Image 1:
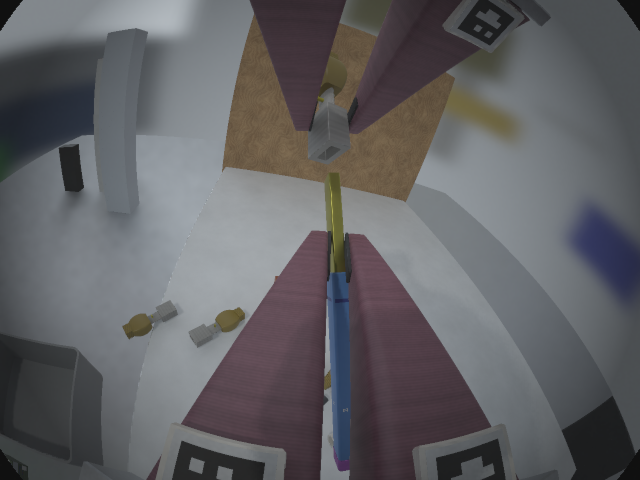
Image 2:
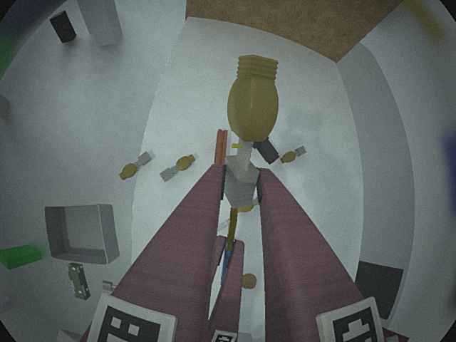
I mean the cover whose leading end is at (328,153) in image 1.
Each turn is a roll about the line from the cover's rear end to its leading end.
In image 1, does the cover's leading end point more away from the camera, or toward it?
toward

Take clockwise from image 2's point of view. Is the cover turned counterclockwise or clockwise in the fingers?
counterclockwise

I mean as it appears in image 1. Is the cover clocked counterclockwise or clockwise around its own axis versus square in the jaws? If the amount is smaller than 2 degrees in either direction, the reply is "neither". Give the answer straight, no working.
clockwise

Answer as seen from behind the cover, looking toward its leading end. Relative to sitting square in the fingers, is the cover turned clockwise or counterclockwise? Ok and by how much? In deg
counterclockwise, 22 degrees
